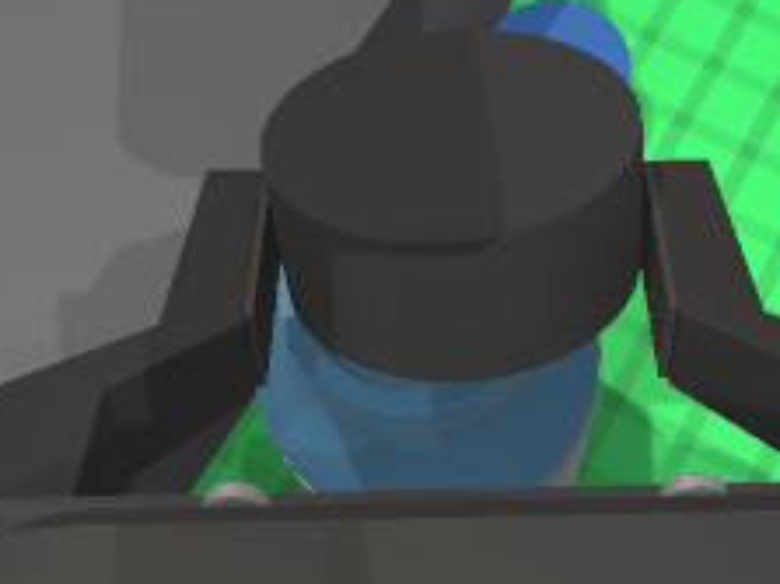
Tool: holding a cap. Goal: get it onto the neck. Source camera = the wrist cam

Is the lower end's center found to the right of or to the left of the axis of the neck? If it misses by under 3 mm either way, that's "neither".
Right
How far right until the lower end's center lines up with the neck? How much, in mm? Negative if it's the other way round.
-6.5
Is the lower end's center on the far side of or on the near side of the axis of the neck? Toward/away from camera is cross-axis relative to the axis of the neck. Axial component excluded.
Near side
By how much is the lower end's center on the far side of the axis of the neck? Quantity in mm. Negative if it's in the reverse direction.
-3.9
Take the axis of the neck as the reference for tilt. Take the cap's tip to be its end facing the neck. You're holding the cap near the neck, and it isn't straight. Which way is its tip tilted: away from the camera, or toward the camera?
toward
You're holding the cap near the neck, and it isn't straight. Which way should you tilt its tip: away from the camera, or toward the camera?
away
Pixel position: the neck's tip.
(410,280)
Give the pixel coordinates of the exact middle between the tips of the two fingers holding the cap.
(458,202)
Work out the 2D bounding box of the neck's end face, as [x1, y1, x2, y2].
[279, 160, 543, 409]
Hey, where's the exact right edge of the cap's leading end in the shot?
(636,236)
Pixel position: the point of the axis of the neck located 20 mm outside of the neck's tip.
(396,217)
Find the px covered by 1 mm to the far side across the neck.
7.6
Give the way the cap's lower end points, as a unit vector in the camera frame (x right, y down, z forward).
[0.08, 0.78, 0.62]
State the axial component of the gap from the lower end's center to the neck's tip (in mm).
14.4
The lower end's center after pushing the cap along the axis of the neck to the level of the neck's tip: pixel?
(467,301)
